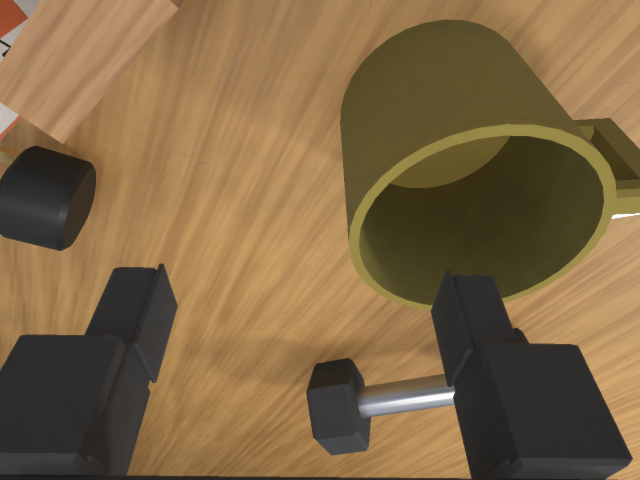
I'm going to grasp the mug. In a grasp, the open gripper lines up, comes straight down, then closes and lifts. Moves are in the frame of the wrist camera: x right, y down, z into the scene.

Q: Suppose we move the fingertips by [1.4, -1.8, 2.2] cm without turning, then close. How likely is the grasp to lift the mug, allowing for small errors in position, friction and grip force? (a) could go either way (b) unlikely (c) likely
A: a
